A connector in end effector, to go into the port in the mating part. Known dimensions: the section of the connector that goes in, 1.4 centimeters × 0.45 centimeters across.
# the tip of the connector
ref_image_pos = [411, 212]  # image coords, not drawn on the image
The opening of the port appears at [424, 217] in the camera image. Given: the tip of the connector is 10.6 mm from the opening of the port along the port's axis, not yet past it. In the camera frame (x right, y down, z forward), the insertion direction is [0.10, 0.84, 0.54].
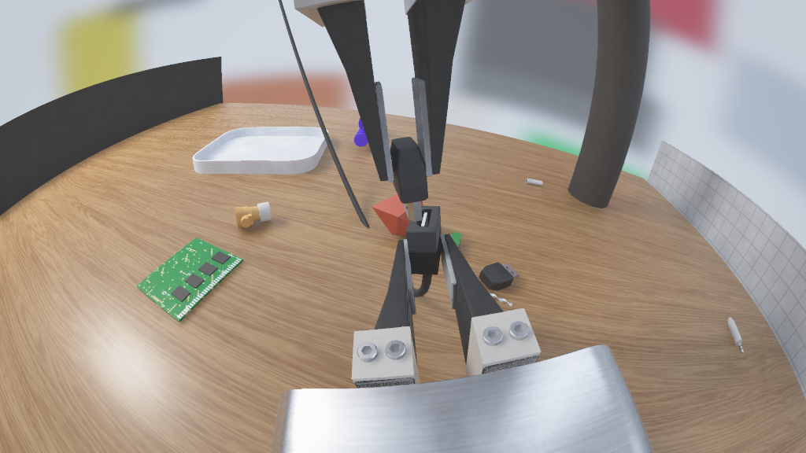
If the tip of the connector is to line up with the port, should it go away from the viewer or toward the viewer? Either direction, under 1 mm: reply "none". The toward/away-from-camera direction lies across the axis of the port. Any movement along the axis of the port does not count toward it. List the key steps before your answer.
Leading end at [411, 212], port at [424, 217]
Gap along the axis ≈ 10.6 mm
Pushed straight in, it lands at [414, 235]
Its miss has a component of 17.2 px toward the viewer
Scale that way ≈ 1.31 px/mm
Offset = 17.2 / 1.31 = 13.1 mm
So: Away
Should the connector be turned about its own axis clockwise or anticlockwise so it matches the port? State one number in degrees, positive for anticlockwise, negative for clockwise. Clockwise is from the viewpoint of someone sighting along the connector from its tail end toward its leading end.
-22
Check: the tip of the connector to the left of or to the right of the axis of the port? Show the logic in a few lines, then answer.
Leading end at [411, 212], port at [424, 217]
Gap along the axis ≈ 10.6 mm
Pushed straight in, it lands at [414, 235]
Its miss has a component of 11.4 px to the left
Scale that way ≈ 2.42 px/mm
Offset = 11.4 / 2.42 = 4.7 mm
So: Left
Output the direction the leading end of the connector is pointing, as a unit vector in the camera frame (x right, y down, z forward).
[0.10, 0.84, 0.54]
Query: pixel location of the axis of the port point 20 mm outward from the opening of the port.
[420, 174]
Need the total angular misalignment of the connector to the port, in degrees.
0°
